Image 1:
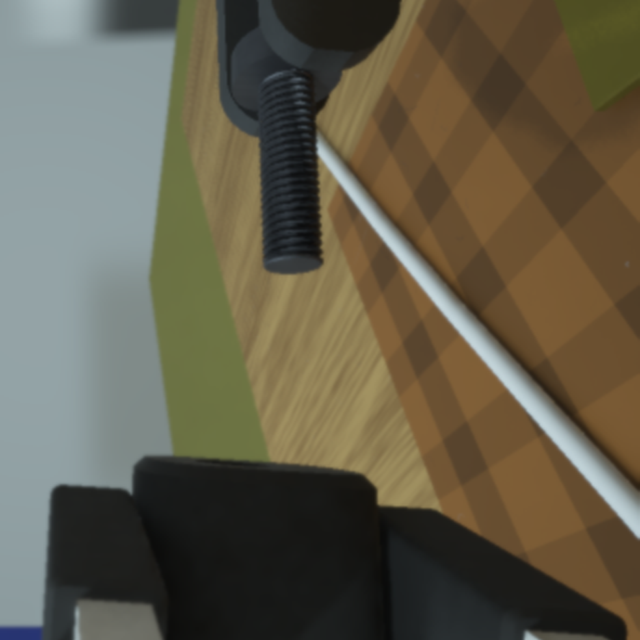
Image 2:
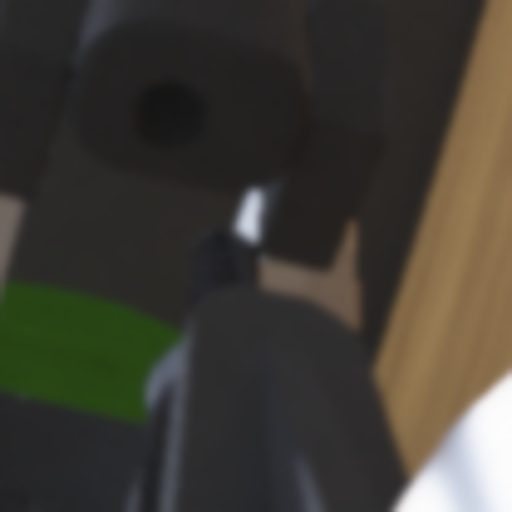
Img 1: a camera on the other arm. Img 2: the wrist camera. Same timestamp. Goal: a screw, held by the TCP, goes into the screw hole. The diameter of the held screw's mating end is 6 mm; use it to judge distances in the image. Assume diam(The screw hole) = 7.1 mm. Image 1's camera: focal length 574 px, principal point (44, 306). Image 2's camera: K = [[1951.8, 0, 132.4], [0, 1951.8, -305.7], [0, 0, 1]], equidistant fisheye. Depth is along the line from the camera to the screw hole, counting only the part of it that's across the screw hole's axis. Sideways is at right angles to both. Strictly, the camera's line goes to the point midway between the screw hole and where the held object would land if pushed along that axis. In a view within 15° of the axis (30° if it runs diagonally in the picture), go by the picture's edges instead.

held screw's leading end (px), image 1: (292, 266)
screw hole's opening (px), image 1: (231, 463)
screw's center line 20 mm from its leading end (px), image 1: (285, 96)
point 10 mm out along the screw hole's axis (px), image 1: (231, 362)
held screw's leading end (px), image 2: (224, 256)
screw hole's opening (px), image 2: (169, 116)
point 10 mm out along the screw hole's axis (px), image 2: (165, 168)
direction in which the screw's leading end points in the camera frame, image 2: [0.04, -0.22, 0.98]
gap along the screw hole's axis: 2.02 cm
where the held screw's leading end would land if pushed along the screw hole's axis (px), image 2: (227, 142)
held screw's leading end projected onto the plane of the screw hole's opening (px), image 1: (297, 468)

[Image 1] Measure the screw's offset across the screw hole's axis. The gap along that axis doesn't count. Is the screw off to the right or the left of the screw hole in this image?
The right

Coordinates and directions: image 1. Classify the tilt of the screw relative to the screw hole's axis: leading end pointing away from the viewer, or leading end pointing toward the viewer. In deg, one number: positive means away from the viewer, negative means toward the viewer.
-3

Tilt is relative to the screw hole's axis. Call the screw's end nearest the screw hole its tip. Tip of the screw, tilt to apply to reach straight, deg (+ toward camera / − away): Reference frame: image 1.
-3°

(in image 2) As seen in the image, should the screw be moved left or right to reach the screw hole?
Left

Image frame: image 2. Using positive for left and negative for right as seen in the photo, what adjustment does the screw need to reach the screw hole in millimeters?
+5.5 mm
